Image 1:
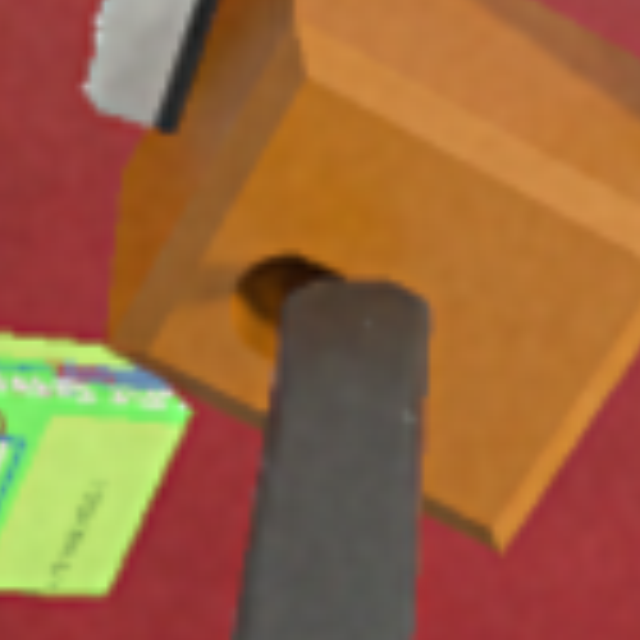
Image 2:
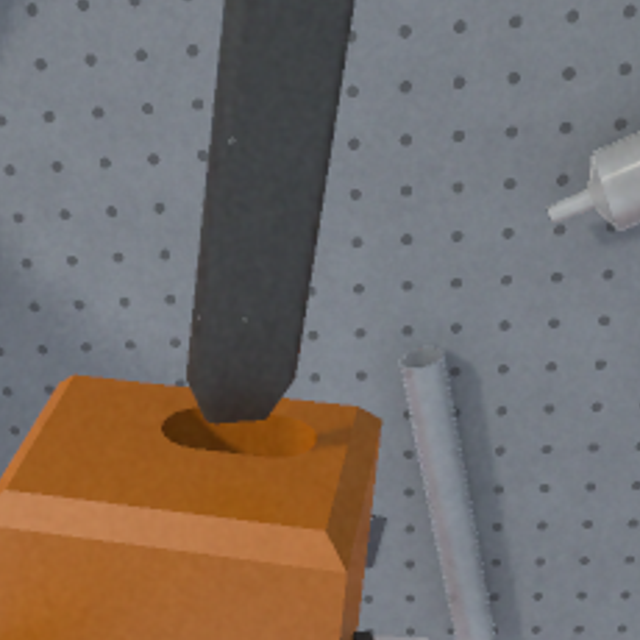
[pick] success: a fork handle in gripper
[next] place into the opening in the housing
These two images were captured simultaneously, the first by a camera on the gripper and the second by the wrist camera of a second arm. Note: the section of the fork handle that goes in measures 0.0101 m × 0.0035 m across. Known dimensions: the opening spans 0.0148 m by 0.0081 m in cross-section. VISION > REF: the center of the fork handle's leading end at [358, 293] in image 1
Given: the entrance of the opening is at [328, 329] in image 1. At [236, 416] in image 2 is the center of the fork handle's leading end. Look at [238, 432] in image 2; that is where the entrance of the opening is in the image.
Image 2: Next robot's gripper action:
Swing the fork handle's tail end 4 deg left, pivoting on its leading end. Roll it 29 deg clockwise, as seen from its tail end. Move the fork handle 5 mm to the far side. Then push it straight in.
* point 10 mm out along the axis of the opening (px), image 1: [330, 390]
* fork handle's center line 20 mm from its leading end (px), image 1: [347, 404]
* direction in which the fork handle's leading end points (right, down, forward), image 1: [0.10, -0.54, 0.84]
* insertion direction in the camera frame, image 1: [0.04, -0.58, 0.81]
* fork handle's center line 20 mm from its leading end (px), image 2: [264, 200]
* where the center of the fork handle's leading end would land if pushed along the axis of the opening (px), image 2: [234, 458]
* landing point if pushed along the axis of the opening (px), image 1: [357, 268]
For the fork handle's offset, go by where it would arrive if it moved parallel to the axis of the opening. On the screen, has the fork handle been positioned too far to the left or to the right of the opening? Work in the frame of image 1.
It has been positioned too far to the right.
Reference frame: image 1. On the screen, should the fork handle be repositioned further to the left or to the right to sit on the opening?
It should be repositioned further to the left.
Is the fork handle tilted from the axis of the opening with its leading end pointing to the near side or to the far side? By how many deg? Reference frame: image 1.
3 deg to the far side
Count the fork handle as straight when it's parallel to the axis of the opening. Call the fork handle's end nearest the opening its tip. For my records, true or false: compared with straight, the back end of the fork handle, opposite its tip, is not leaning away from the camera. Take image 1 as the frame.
True
